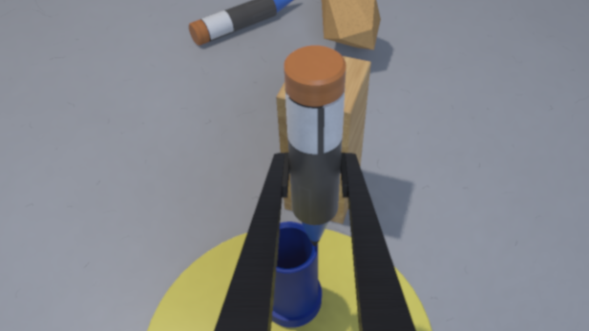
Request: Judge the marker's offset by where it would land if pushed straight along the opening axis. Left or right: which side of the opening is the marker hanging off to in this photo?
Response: right

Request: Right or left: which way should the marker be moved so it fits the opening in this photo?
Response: left

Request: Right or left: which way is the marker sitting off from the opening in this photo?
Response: right

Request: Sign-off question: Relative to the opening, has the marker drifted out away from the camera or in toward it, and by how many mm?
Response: In toward the camera, 1 mm

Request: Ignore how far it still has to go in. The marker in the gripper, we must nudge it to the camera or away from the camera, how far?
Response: Away from the camera, 1 mm.

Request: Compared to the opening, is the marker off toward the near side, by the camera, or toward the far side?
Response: Toward the near side, 1 mm.
